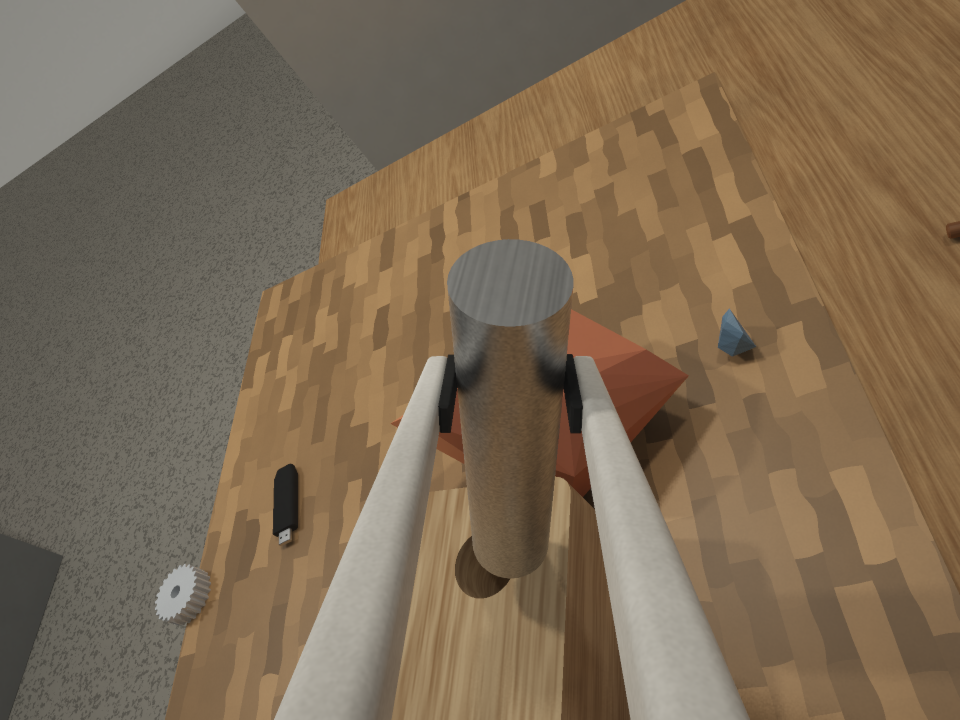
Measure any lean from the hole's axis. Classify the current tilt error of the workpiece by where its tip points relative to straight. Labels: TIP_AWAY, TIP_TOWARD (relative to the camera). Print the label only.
TIP_AWAY

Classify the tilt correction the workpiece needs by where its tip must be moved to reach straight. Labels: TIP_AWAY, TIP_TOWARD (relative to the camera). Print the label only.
TIP_TOWARD

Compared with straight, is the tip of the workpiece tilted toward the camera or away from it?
The tip is tilted 20.0° away from the camera.

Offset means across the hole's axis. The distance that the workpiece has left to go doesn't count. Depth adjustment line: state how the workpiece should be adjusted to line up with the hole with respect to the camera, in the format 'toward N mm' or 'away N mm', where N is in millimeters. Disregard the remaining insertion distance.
away 15.7 mm

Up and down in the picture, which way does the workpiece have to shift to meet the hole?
Down

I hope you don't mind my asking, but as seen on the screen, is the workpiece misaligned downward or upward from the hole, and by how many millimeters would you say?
Upward, 9.9 mm

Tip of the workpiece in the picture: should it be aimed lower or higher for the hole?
higher

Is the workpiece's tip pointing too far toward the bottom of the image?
Yes

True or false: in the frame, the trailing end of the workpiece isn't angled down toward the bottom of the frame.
True
